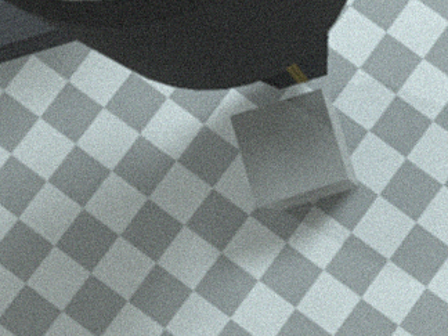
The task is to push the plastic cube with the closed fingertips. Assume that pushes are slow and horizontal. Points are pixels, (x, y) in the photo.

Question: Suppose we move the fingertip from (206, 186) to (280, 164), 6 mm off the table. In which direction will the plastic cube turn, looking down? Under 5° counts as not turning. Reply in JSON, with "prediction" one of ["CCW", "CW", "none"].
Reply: {"prediction": "none"}
